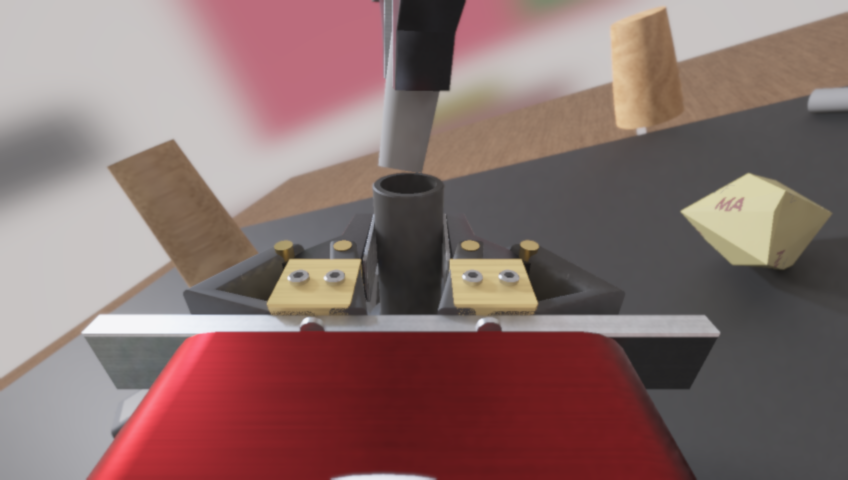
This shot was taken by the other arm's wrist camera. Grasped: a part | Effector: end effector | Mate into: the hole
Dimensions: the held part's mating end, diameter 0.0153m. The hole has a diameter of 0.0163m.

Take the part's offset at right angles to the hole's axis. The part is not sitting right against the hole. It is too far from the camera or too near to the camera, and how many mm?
Too far from the camera, by 5 mm.
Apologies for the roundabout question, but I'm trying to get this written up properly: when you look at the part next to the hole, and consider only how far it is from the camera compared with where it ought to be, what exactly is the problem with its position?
It's too far from the camera
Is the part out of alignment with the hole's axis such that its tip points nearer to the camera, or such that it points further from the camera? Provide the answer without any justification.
nearer
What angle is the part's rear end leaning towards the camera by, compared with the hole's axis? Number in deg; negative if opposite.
-16
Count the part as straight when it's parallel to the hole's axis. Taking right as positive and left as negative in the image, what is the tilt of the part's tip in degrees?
-10°
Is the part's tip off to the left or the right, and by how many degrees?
The left, 10°
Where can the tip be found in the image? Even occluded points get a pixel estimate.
[400, 168]
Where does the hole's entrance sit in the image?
[408, 183]
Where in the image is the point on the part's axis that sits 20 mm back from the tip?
[411, 97]
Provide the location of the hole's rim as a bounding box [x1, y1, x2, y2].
[379, 174, 436, 193]
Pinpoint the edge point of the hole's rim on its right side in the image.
[436, 182]
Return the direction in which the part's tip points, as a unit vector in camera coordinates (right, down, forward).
[-0.17, 0.96, 0.21]
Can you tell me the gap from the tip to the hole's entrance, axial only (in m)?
0.003 m
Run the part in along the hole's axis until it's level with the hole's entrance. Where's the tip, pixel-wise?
[400, 178]
